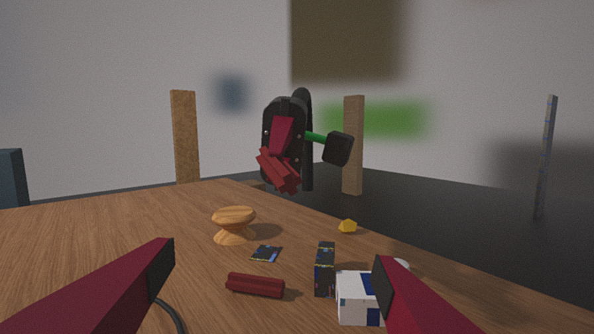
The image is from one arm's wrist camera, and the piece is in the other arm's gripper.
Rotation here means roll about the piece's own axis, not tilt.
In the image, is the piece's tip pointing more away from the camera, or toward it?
Toward

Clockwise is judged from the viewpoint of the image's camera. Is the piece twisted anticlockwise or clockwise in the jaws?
Anticlockwise
